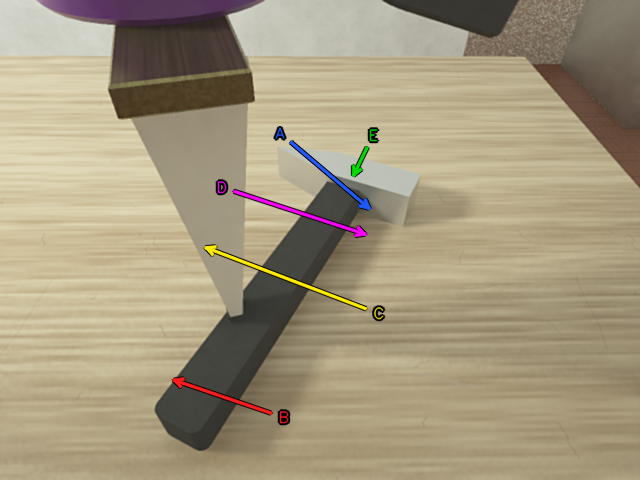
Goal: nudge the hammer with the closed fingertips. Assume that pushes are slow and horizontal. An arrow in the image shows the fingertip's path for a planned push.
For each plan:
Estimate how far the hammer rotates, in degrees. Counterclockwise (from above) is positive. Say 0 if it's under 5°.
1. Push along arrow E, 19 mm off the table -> 0
